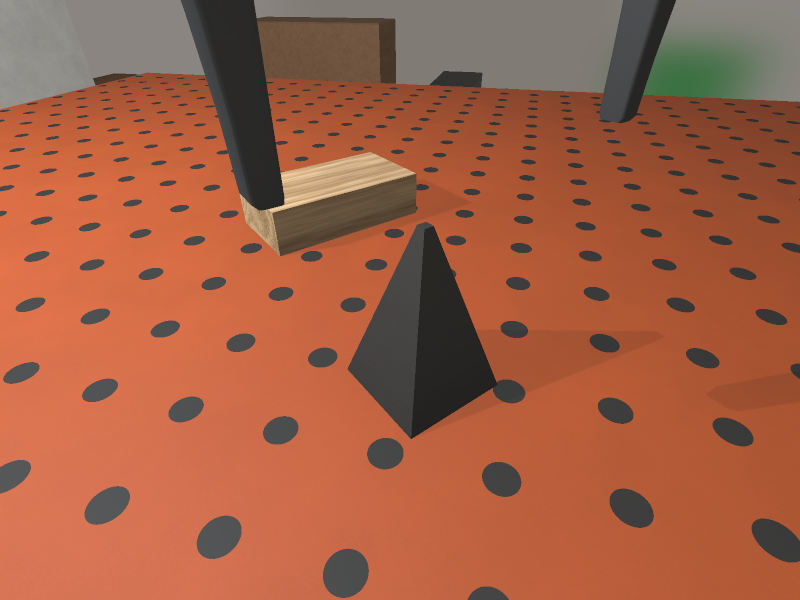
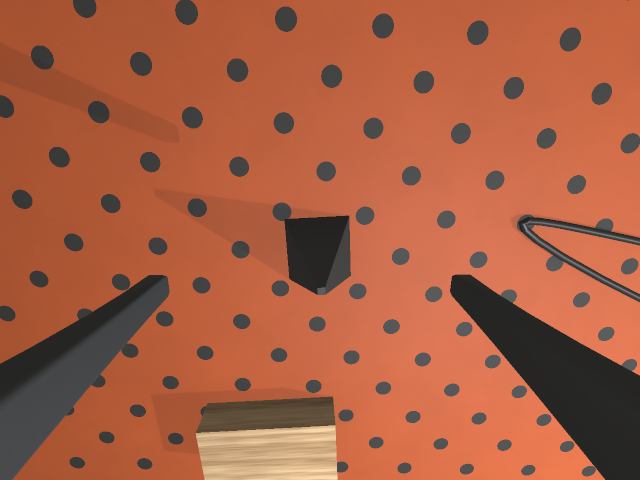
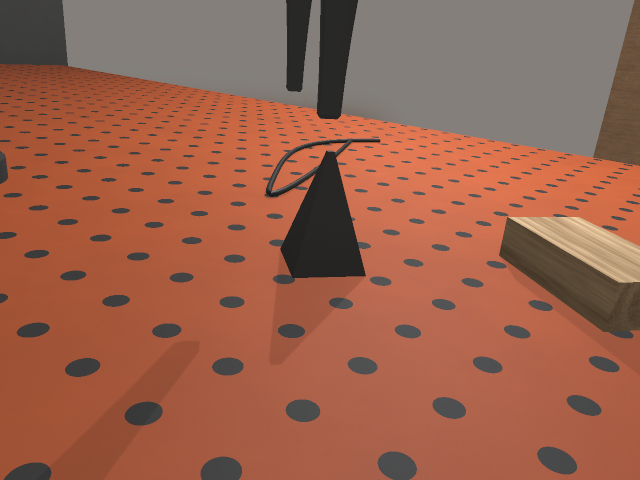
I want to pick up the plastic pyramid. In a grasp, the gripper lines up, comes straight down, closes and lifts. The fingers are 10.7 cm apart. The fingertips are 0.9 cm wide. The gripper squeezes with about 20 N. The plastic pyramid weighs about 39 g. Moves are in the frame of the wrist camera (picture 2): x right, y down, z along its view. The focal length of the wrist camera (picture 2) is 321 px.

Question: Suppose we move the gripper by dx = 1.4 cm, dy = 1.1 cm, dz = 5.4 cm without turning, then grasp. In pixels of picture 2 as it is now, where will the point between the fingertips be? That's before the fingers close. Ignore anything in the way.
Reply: [339, 291]

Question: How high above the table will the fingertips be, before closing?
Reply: 4.4 cm

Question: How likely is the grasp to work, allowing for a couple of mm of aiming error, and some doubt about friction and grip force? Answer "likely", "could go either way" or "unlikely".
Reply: unlikely

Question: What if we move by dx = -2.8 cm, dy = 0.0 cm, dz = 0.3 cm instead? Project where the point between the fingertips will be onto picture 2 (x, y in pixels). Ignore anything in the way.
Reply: [239, 283]

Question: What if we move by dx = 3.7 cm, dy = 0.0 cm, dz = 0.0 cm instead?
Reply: [408, 284]

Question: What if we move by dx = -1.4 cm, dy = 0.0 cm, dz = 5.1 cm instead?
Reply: [288, 271]

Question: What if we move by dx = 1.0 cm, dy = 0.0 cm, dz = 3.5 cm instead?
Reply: [334, 274]
